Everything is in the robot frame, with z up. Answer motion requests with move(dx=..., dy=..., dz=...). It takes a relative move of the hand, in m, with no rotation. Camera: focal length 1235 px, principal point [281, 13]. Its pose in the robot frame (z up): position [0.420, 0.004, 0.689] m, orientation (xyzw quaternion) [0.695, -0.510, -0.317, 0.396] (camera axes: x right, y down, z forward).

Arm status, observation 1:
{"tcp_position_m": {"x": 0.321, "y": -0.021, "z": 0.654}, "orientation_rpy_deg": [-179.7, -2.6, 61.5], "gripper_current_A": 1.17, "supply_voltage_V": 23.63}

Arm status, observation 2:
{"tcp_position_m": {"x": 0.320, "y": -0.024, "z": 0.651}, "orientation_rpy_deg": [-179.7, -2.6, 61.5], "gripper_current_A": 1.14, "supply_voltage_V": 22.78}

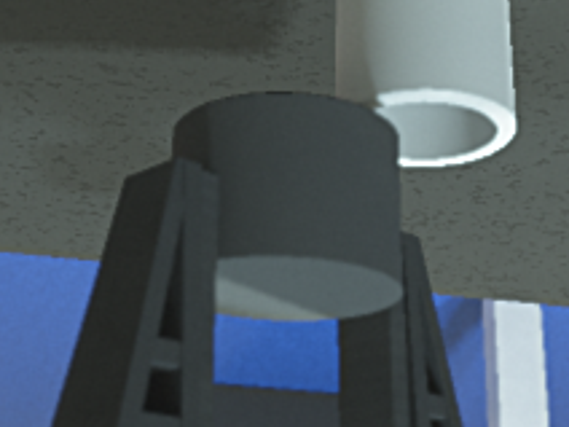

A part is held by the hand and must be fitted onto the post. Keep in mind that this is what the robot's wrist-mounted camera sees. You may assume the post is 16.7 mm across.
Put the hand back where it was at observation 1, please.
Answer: move(dx=0.001, dy=0.003, dz=0.003)
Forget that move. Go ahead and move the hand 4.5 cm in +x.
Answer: move(dx=0.045, dy=0.000, dz=0.000)
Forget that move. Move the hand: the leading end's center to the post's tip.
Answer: move(dx=0.002, dy=-0.013, dz=-0.001)
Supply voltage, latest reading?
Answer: 22.78 V
